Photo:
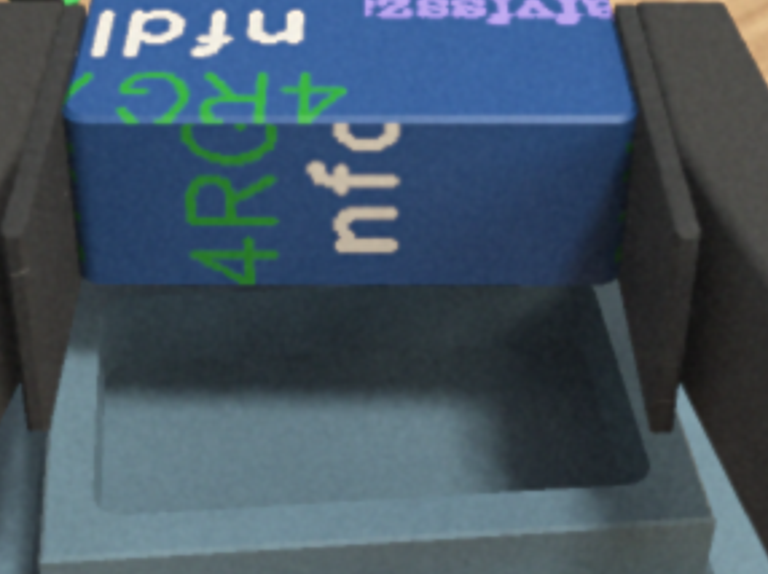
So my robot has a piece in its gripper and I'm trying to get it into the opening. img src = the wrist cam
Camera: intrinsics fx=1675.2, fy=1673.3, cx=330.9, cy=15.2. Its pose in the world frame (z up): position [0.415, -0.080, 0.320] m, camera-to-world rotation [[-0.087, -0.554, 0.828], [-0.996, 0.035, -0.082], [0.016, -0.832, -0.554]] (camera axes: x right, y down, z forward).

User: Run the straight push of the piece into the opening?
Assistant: Not yet. Tilt the piece's top 3 deg closer to the camera, pivoting on its bottom. Twist it 6 deg counterclockwise, as seen from its top. Shift the piece 2 mm right and 13 mm closer to the camera. Then guide it straight in.
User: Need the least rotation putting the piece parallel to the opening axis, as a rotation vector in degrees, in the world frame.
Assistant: [1, -3, 0]
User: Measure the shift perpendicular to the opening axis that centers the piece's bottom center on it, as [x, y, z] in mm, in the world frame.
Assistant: [-13.5, -0.3, 0.0]
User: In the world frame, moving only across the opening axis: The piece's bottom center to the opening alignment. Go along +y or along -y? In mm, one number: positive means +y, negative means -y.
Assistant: 0
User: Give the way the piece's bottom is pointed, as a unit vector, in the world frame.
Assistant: [-0.05, -0.02, -1.00]
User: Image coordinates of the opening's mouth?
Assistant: (361, 385)
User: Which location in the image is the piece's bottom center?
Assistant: (349, 198)
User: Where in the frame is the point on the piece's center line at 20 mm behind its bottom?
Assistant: (349, 36)
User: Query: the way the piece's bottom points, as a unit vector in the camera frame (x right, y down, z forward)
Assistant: [0.01, 0.86, 0.52]
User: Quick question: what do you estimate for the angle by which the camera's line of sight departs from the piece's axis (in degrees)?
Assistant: 53 deg
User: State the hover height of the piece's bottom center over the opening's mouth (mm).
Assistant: 14 mm
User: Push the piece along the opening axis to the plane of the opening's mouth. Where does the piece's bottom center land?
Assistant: (346, 294)
